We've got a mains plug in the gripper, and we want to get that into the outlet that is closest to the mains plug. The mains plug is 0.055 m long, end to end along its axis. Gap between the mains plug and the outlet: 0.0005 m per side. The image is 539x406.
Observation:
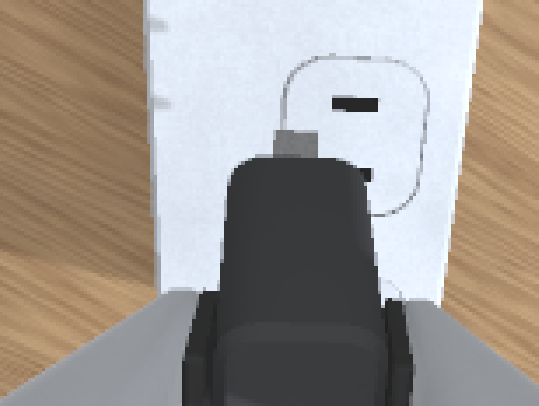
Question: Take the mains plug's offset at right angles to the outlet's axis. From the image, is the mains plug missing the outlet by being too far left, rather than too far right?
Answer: Yes
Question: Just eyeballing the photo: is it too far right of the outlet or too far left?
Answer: It's too far left.
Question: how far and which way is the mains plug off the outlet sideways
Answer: 9.0 mm left
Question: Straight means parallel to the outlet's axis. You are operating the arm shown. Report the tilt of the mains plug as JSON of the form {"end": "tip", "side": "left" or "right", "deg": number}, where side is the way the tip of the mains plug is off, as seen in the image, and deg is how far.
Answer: {"end": "tip", "side": "left", "deg": 2}
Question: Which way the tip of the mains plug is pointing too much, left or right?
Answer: It points too much to the left.
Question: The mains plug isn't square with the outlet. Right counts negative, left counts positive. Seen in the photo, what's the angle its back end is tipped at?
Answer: -2°
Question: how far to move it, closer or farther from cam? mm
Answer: farther, 2.8 mm
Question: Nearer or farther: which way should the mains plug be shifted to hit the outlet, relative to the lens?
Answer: Farther
